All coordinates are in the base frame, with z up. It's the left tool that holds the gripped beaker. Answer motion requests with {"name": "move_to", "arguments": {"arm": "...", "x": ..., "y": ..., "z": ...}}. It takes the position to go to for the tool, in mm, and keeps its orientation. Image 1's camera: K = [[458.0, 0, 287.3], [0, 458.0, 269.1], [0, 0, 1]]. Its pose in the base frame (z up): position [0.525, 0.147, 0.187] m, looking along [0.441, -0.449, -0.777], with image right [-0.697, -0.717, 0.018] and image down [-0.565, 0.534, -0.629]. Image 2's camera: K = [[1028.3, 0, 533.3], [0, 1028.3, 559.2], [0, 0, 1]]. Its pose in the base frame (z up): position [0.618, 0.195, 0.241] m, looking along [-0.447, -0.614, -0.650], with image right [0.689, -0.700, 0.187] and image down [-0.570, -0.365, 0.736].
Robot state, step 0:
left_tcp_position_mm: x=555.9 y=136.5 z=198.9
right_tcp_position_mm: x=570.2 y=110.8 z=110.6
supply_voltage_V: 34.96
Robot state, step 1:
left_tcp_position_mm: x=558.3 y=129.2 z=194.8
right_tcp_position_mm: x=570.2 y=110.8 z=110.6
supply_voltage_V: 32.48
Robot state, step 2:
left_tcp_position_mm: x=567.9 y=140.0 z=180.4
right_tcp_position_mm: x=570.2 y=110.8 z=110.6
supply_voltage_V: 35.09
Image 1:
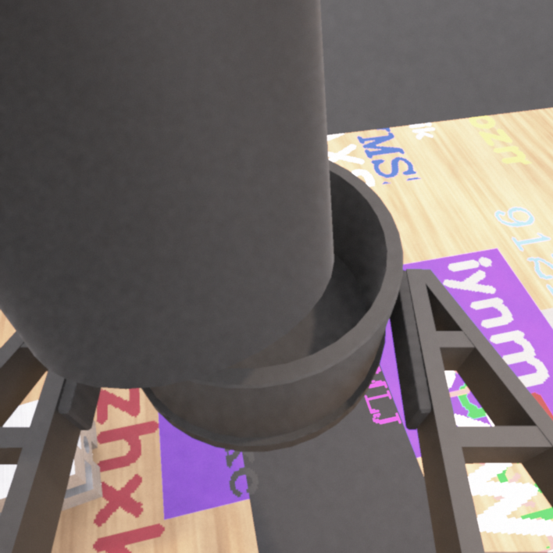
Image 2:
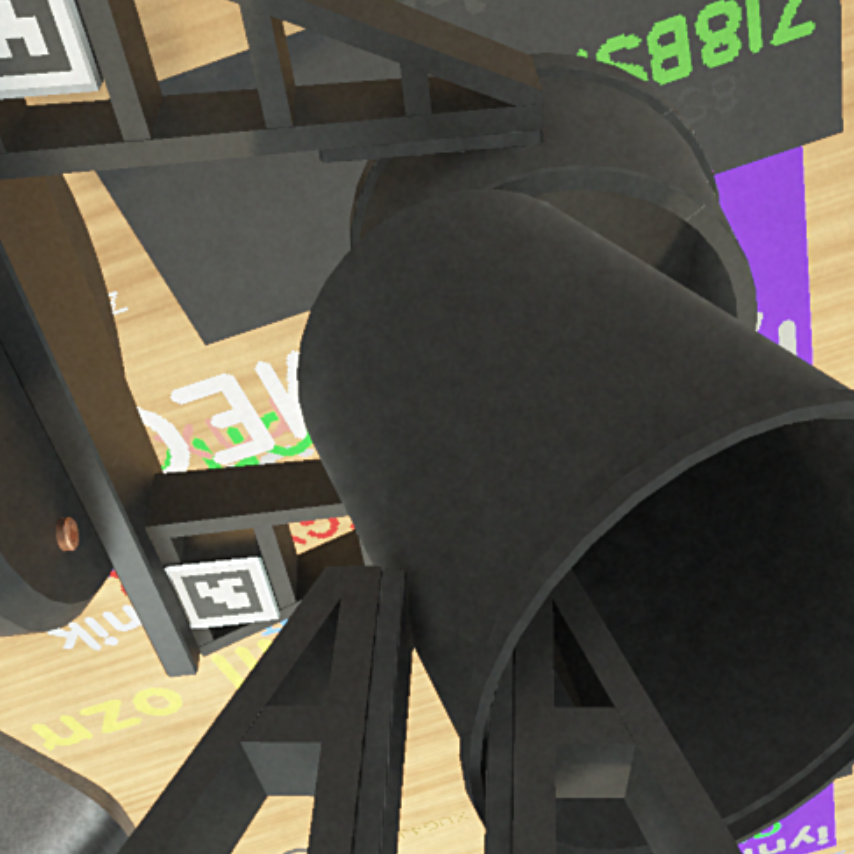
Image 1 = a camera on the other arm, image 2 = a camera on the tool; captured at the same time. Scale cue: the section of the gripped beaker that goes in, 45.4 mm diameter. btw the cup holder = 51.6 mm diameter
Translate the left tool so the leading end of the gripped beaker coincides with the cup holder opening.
{"name": "move_to", "arguments": {"arm": "left", "x": 572.6, "y": 123.0, "z": 170.0}}
